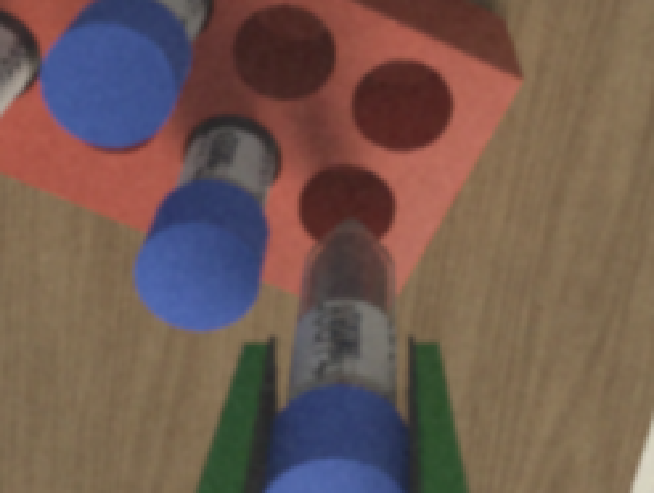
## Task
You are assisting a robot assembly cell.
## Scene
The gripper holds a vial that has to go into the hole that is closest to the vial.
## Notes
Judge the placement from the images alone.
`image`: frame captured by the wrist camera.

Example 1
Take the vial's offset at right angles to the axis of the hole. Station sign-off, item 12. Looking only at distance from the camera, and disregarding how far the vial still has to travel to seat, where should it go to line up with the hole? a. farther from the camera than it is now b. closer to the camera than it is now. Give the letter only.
b
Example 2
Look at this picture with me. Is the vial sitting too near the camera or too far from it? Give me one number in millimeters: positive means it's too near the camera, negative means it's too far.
-1.8 mm
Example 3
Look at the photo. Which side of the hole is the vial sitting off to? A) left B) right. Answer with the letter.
B
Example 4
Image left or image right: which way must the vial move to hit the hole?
Image left
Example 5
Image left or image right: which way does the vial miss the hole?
Image right
